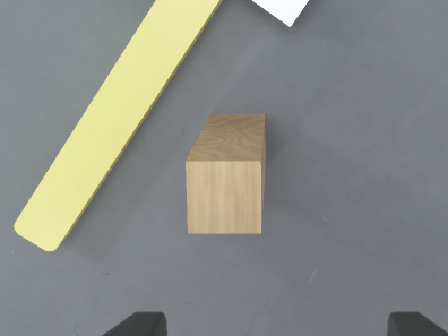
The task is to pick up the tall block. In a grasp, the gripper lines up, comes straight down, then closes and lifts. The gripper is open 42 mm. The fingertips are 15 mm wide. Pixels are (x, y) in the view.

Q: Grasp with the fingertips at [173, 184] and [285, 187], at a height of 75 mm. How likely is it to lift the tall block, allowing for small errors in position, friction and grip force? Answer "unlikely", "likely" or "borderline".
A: likely
